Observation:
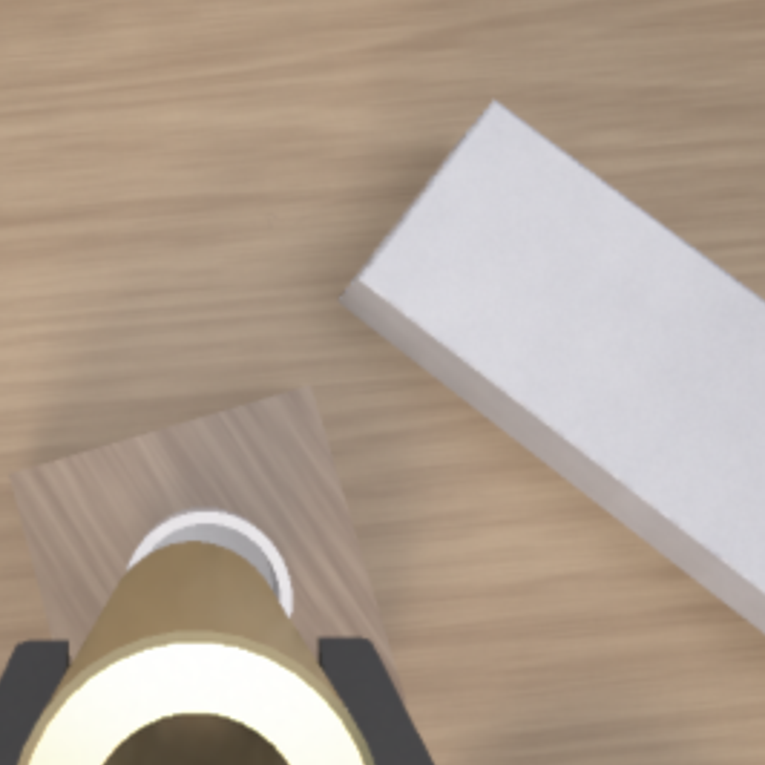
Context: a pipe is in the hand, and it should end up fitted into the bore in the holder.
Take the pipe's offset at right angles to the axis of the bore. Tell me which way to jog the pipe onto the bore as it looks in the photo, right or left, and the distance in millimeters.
Right, 2.5 millimeters
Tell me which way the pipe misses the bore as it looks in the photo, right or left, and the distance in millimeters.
Left, 2.5 millimeters
